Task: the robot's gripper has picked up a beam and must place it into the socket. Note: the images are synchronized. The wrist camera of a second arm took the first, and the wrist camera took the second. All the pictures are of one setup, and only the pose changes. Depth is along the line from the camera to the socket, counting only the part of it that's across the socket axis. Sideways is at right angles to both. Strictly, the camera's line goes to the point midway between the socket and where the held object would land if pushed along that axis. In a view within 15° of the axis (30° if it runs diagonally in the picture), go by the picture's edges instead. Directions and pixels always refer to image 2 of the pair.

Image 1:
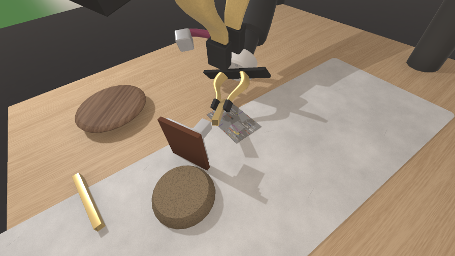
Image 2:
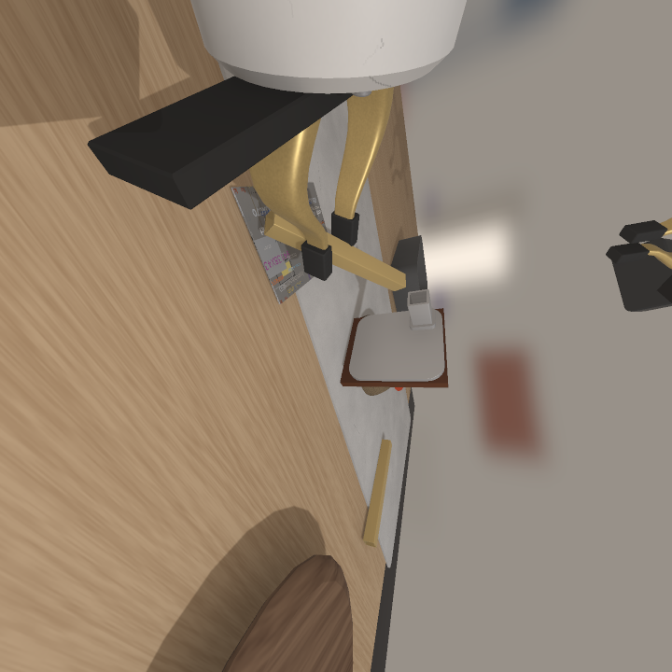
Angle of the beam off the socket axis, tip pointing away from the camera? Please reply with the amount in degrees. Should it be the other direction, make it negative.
21
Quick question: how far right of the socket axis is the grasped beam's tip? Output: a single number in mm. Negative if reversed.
-10
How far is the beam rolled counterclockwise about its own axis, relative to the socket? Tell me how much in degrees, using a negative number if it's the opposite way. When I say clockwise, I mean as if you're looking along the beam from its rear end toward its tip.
-5
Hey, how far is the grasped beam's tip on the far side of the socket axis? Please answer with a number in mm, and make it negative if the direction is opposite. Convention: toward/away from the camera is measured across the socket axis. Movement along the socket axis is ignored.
4
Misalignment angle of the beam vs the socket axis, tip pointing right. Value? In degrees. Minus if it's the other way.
28
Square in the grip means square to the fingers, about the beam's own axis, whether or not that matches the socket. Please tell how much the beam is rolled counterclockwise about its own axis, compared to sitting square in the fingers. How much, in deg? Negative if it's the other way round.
9
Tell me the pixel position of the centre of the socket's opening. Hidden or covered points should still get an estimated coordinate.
x=418, y=297
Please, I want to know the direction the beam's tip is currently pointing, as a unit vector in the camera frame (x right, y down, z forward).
[0.76, 0.14, 0.63]

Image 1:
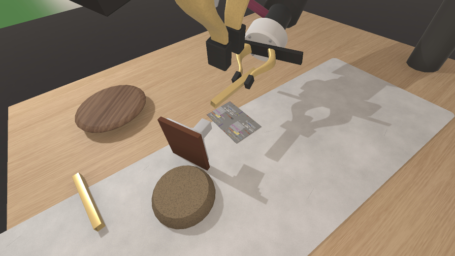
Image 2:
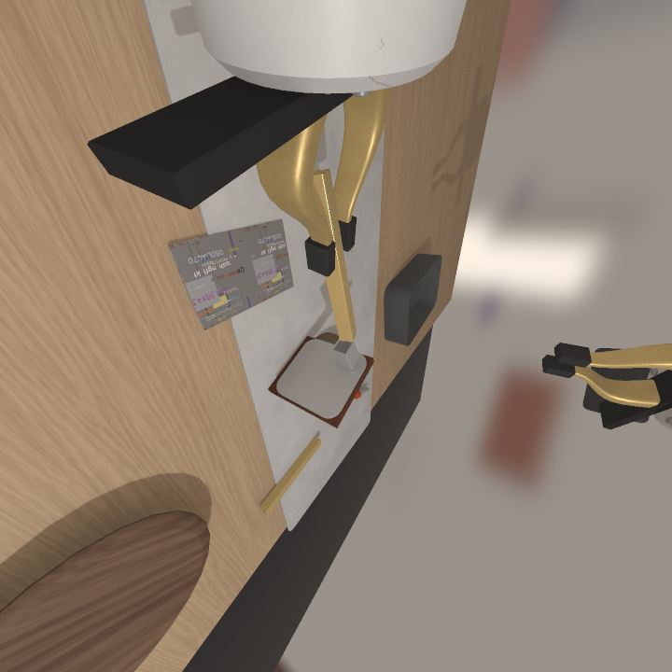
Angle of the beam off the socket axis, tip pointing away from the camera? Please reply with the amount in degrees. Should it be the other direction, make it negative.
-7
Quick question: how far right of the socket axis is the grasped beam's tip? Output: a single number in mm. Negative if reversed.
6
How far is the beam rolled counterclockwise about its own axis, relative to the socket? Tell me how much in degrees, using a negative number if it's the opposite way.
16
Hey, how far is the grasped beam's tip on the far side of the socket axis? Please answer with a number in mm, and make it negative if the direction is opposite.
-13
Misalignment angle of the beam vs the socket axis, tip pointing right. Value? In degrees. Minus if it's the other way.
-8
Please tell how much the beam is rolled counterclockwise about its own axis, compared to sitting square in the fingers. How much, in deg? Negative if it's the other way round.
16
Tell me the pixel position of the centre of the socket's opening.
x=342, y=346
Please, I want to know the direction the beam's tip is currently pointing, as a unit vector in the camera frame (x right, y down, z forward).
[0.18, 0.73, 0.66]

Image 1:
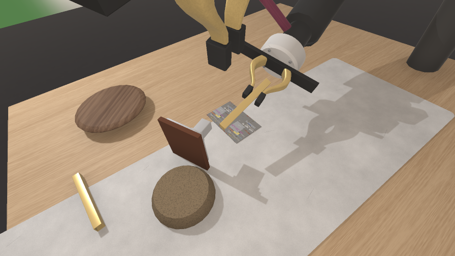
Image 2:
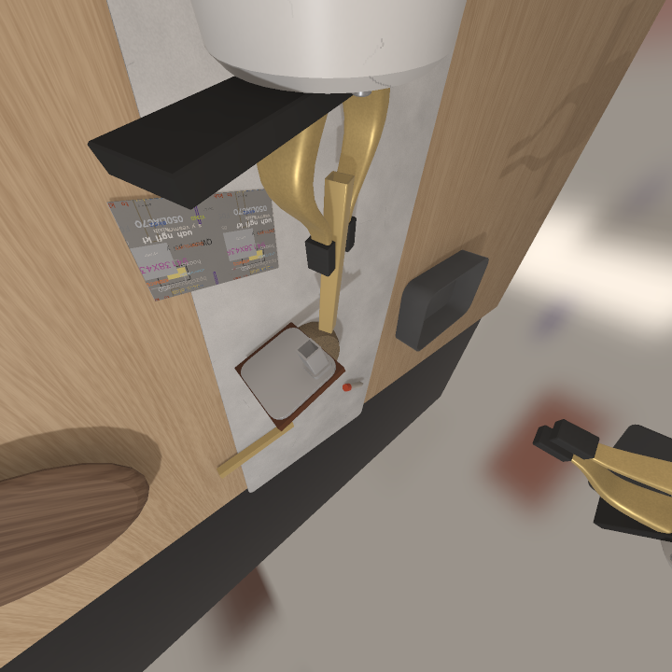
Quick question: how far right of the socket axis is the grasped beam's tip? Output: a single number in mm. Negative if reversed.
20
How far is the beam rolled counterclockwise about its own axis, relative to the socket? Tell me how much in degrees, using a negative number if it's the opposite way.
29
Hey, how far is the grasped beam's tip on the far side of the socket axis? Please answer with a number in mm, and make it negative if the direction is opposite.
7
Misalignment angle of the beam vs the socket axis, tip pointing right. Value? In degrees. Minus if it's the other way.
-17
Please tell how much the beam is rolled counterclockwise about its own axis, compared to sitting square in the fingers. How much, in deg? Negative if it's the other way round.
11
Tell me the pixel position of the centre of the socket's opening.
x=307, y=348
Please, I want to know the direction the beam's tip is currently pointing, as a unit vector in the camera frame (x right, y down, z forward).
[-0.08, 0.60, 0.80]
